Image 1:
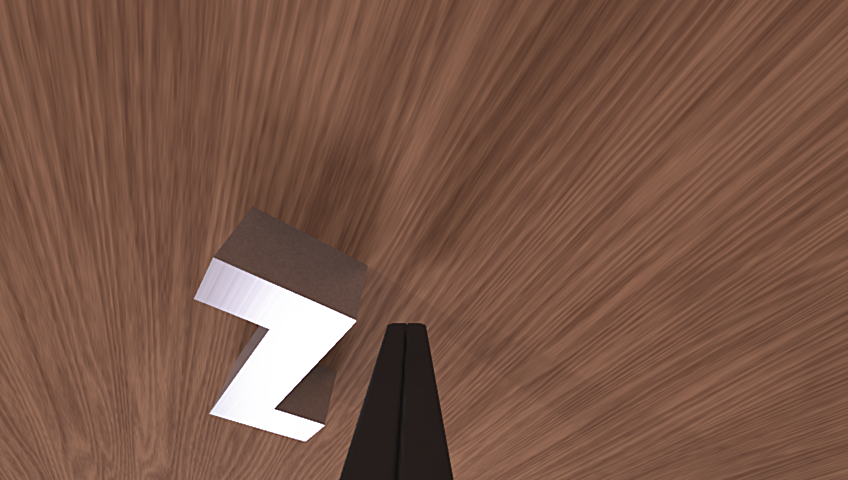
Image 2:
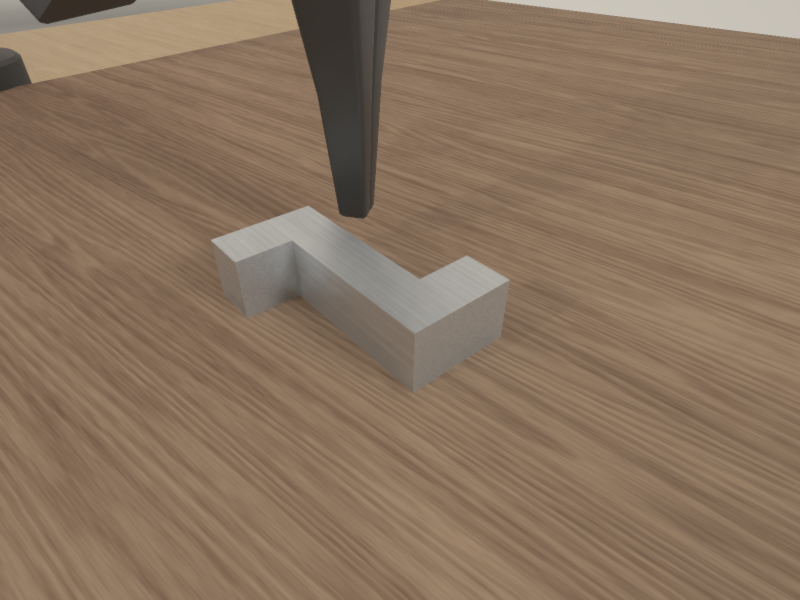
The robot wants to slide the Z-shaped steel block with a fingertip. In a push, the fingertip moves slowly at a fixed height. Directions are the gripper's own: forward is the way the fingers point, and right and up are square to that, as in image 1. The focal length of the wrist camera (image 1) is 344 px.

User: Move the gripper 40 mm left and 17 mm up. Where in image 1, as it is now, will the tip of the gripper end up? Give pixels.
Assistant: (283, 298)

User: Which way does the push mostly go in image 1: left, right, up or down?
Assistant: left

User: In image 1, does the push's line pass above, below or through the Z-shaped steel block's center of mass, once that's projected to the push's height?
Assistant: Above it

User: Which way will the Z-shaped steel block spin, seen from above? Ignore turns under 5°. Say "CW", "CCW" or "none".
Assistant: CCW

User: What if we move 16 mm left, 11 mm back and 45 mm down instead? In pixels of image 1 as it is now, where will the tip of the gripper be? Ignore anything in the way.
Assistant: (371, 423)

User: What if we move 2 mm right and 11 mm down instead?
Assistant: (413, 350)
